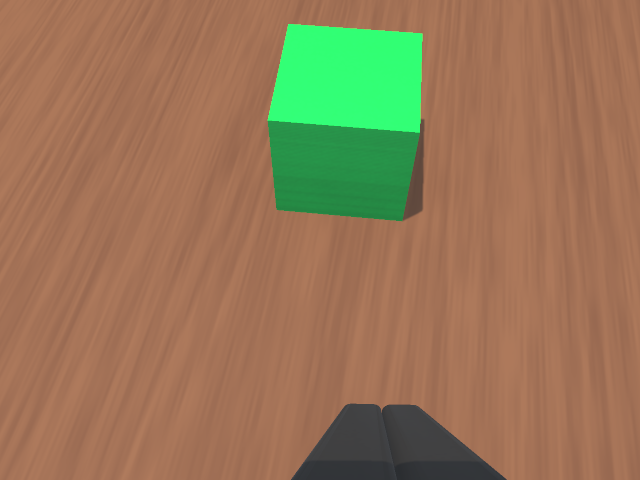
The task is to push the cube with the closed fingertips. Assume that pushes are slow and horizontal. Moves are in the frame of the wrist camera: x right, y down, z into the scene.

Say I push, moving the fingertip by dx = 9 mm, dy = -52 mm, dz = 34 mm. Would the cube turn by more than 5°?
Yes
